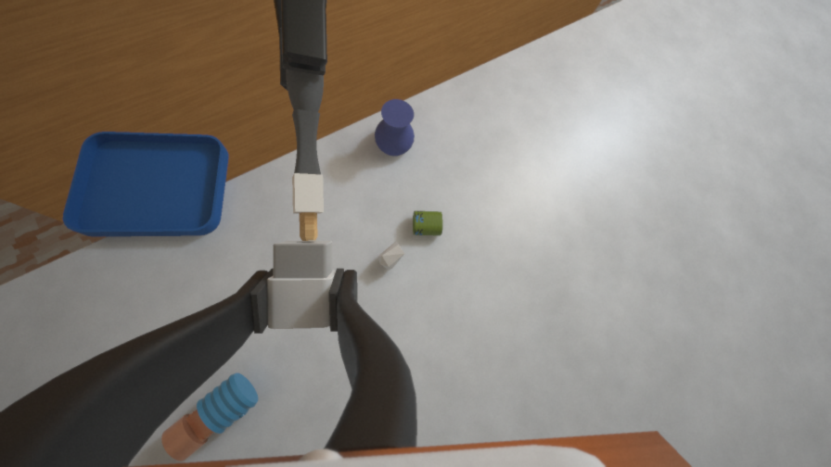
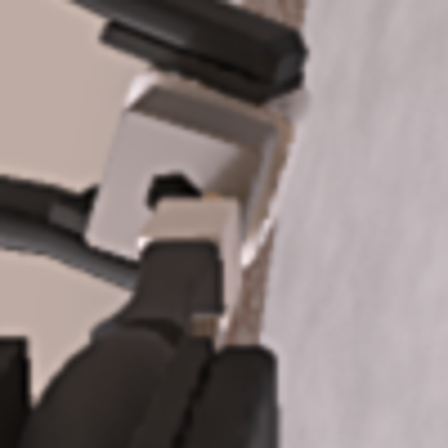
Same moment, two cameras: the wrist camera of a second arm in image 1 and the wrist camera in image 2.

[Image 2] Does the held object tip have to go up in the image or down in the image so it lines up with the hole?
Up
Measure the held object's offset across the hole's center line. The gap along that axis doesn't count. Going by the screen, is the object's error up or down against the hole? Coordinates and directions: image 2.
The error is down on the screen.
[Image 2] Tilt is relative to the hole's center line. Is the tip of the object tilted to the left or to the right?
The tip is tilted to the left.
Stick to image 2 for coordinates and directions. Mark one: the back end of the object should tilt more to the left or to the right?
left
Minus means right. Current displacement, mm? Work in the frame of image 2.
-4.1 mm
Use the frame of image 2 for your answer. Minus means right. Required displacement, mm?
4.1 mm
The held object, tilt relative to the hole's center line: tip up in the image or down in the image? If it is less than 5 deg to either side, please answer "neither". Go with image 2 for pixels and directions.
neither
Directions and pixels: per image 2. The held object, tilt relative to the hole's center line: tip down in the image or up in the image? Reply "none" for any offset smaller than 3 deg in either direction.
none
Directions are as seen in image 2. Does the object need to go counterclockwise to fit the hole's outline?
No
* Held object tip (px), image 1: (308, 240)
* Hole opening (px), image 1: (304, 242)
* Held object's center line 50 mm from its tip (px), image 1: (305, 87)
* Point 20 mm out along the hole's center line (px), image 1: (304, 177)
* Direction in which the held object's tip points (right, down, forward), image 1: [0.02, 1.00, -0.01]
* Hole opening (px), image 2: (173, 198)
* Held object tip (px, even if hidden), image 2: (215, 215)
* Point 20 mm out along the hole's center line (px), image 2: (123, 263)
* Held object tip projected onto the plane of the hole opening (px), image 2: (216, 214)
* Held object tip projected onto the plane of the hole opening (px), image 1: (308, 241)
